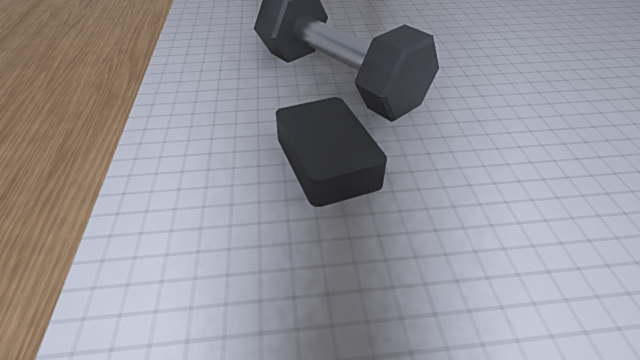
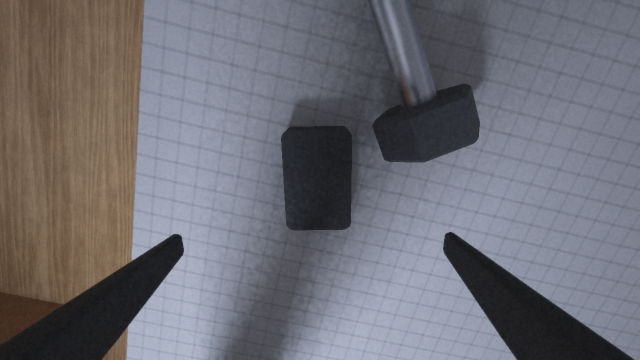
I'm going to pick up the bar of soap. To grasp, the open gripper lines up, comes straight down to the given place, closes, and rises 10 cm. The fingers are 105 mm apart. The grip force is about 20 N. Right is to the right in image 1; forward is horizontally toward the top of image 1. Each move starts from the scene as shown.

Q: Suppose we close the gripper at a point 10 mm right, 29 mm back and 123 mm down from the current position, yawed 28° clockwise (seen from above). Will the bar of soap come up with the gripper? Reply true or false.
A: true

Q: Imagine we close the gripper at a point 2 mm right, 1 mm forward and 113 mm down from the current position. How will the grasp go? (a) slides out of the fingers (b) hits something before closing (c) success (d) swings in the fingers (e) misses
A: c

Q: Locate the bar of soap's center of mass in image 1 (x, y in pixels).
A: (327, 147)
